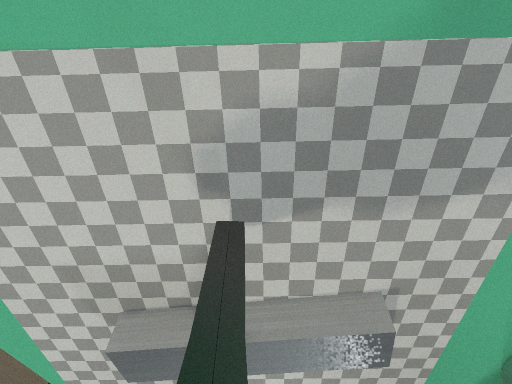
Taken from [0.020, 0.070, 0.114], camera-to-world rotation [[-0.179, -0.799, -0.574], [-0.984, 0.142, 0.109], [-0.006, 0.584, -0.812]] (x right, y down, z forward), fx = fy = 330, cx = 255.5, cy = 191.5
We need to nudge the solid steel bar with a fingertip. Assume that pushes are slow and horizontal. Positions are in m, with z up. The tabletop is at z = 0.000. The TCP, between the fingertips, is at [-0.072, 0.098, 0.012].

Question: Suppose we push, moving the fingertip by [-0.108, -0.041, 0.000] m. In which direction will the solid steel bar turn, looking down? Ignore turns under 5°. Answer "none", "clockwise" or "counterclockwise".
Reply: clockwise

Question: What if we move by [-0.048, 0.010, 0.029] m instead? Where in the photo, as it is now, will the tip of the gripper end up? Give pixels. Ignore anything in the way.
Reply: [230, 362]

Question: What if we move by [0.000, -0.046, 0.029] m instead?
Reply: [359, 275]
